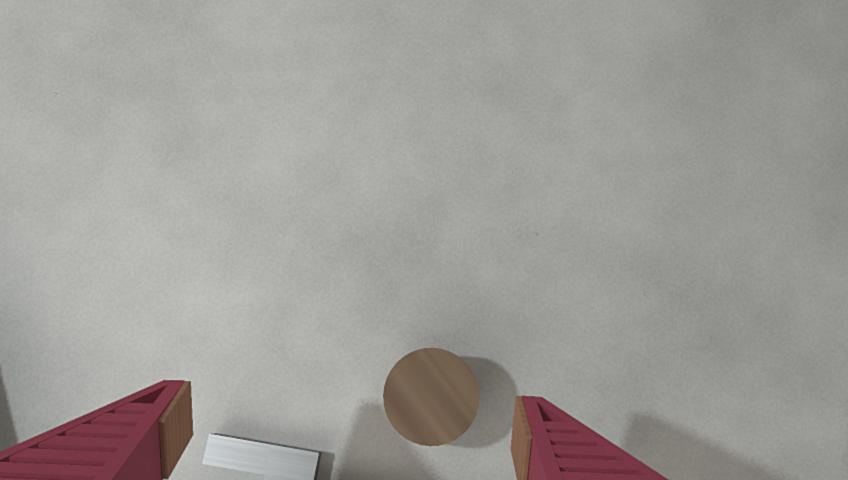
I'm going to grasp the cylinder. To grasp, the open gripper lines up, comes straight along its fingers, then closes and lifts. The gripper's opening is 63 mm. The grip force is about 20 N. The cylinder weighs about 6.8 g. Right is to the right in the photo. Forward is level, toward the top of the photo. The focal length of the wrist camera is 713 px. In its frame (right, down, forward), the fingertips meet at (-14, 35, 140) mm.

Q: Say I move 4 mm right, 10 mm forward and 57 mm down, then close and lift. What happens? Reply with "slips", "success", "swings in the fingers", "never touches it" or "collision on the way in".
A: success
